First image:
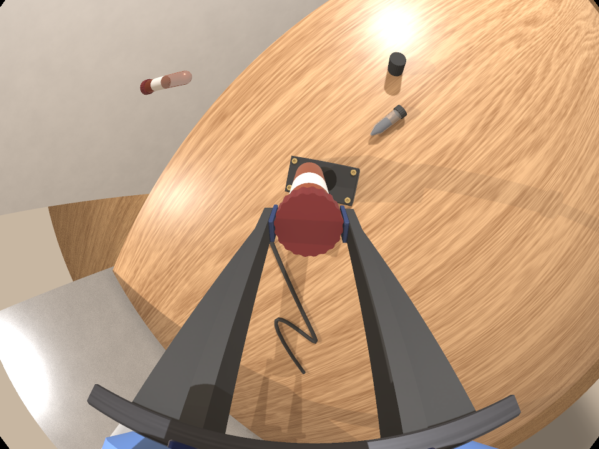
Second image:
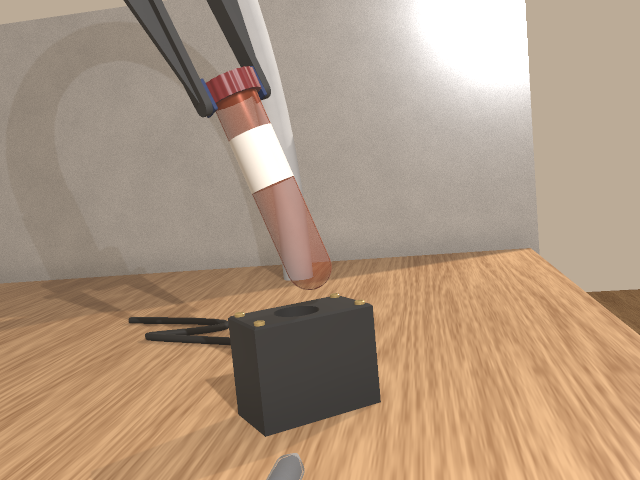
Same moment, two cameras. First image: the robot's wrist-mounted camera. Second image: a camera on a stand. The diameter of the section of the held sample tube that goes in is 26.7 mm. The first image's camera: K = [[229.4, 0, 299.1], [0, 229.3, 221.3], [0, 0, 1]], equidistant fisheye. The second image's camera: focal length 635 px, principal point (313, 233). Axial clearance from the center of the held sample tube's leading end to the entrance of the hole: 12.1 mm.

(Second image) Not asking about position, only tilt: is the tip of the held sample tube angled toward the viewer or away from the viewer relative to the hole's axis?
Toward

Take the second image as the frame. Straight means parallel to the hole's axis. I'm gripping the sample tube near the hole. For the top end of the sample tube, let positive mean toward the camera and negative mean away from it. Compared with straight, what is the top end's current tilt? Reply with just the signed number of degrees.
-3

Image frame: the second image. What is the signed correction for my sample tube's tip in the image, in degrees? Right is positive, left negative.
-18°

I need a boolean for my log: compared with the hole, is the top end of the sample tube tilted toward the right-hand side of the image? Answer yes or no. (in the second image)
no

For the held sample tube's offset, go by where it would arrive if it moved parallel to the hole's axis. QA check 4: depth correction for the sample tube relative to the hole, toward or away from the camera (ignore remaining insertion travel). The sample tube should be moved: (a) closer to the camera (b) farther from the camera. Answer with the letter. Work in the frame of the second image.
a

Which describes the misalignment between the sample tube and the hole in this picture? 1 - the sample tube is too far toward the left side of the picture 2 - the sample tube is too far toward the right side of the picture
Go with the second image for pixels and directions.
2
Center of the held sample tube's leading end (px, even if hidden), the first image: (309, 173)
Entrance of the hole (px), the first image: (323, 179)
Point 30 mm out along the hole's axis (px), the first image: (318, 178)
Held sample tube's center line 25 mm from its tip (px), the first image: (309, 178)
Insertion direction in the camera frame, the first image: [0.27, -0.16, 0.95]
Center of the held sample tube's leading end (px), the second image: (318, 287)
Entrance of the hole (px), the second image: (296, 311)
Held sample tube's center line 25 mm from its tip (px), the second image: (300, 248)
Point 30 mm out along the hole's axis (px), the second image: (291, 260)
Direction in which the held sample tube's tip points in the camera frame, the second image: [0.40, 0.91, 0.05]
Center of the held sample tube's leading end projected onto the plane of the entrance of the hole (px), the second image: (319, 307)
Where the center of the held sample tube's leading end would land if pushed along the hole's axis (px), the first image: (311, 173)
